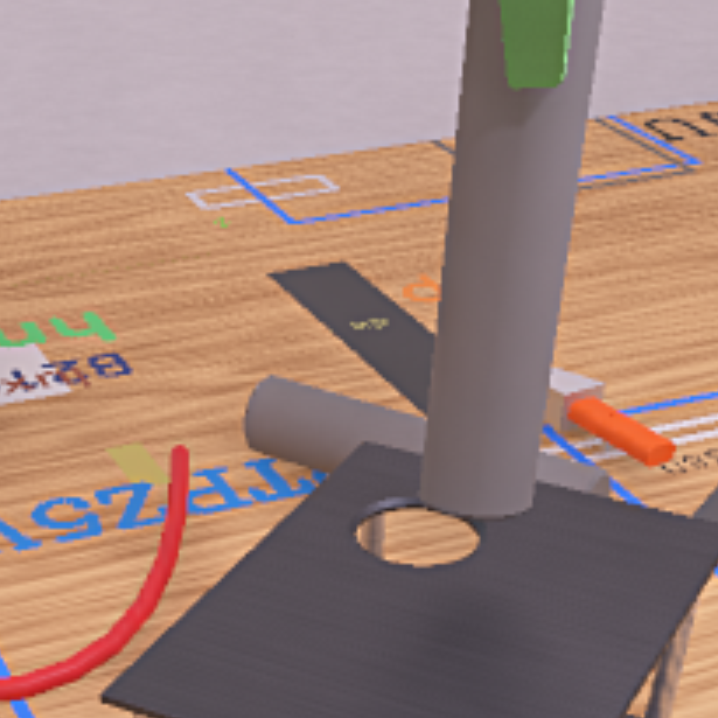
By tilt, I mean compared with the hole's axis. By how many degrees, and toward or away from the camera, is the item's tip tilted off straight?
11 degrees, toward the camera.

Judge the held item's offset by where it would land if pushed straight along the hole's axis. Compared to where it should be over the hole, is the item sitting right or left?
right

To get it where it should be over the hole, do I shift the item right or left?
left

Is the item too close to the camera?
Yes.

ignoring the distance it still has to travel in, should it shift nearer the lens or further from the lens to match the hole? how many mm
further from the lens, 15.2 mm

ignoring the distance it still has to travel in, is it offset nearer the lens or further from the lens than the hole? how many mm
nearer the lens, 15.2 mm
